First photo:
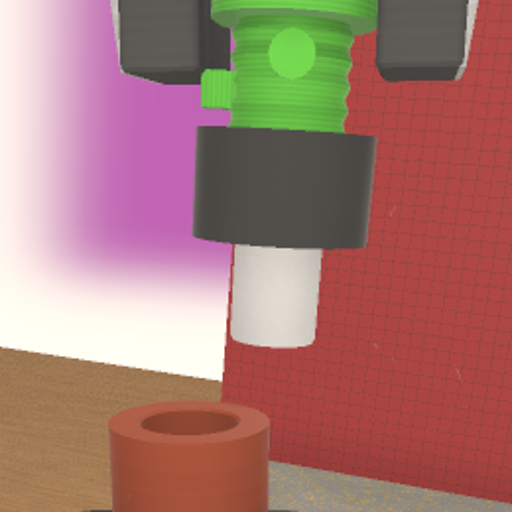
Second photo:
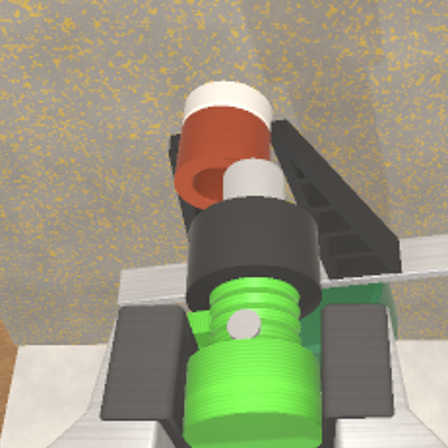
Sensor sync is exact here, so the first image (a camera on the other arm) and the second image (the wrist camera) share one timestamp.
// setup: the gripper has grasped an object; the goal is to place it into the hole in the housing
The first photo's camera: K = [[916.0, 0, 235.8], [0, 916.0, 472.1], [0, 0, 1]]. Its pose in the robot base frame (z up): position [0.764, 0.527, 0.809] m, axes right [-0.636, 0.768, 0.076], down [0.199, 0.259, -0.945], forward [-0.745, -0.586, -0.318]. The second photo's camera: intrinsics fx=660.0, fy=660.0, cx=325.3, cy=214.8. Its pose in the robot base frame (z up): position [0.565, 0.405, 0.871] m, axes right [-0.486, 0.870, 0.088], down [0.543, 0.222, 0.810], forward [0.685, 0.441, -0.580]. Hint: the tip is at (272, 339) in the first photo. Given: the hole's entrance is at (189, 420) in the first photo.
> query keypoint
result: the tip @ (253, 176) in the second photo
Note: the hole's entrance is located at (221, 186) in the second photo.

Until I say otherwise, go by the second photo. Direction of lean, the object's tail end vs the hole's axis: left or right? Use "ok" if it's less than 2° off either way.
Right
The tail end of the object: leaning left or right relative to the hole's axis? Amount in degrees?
Right, 3.0°
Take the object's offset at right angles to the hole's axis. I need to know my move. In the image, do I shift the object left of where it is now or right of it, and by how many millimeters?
Left of it, 6.6 mm
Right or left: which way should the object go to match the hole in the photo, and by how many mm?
Left, 6.6 mm
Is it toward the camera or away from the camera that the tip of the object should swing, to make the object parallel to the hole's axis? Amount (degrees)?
Toward, 1.0°
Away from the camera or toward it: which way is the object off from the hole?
toward
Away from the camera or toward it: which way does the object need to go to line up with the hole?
away
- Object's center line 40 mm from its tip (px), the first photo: (293, 32)
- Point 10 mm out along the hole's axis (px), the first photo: (188, 346)
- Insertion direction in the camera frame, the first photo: [0.00, 0.95, 0.32]
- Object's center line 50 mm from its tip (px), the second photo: (255, 423)
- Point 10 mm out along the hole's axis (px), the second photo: (218, 222)
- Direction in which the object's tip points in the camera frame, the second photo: [-0.07, -0.82, 0.57]
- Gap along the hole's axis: 8.6 mm
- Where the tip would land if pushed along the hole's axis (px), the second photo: (255, 144)
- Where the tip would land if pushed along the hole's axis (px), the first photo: (271, 397)
